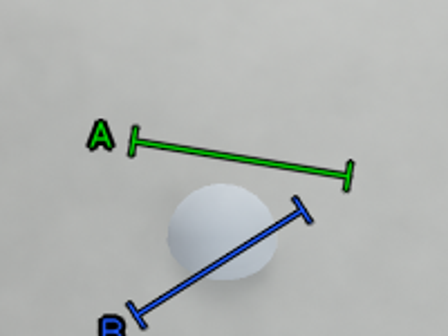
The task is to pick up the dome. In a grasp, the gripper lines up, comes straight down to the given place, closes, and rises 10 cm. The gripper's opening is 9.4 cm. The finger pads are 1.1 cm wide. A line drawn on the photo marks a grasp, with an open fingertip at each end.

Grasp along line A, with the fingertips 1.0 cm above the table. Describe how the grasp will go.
The fingers miss it, and close on air.
